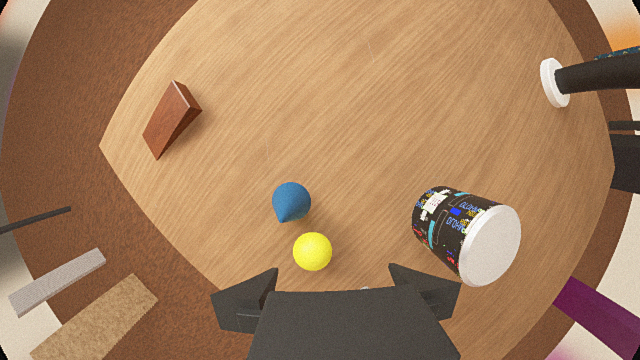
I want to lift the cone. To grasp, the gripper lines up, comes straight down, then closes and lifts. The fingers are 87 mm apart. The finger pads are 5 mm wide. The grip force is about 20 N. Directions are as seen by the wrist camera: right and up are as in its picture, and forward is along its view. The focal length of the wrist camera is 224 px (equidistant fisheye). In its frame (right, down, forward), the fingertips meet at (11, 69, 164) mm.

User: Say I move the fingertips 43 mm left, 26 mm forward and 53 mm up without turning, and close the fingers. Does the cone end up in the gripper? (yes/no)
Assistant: no
